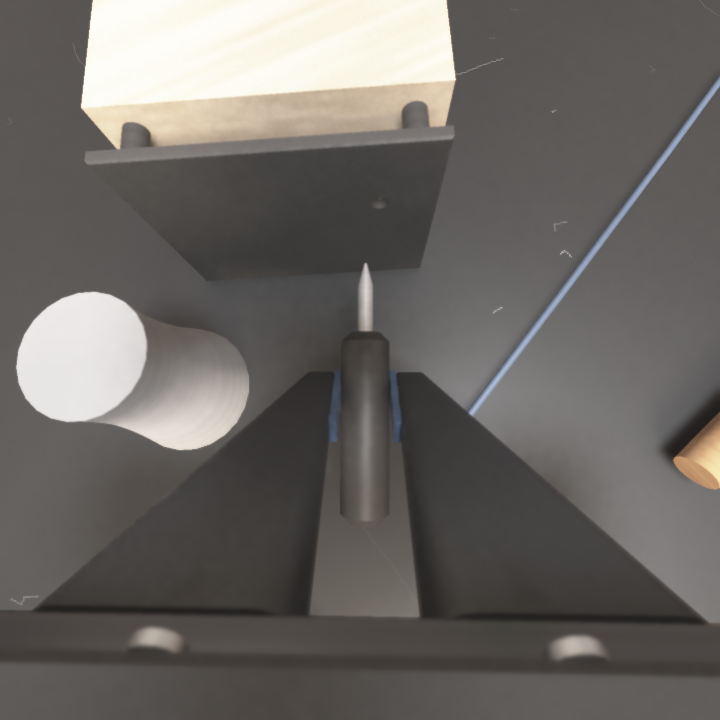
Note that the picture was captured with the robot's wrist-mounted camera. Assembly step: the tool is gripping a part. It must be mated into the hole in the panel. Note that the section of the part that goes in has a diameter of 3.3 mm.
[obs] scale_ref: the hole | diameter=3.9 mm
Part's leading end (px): (365, 263)
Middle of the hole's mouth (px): (380, 203)
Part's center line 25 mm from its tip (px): (365, 378)
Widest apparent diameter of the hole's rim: 18 px
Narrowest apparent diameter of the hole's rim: 10 px
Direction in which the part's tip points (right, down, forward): [0.01, -1.00, 0.06]
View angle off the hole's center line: 58°
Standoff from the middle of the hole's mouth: 12 mm
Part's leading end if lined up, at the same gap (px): (383, 253)
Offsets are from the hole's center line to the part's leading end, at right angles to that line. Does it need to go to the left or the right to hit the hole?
right
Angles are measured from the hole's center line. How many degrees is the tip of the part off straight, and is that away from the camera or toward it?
9°, toward the camera
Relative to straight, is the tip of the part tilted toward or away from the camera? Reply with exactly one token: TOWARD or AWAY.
TOWARD
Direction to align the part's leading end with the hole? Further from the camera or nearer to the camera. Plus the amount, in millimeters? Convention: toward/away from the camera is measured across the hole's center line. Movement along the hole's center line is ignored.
Nearer, 5 mm
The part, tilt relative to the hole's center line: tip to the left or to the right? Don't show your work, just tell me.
Right
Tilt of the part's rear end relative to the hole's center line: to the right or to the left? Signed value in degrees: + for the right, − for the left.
-4
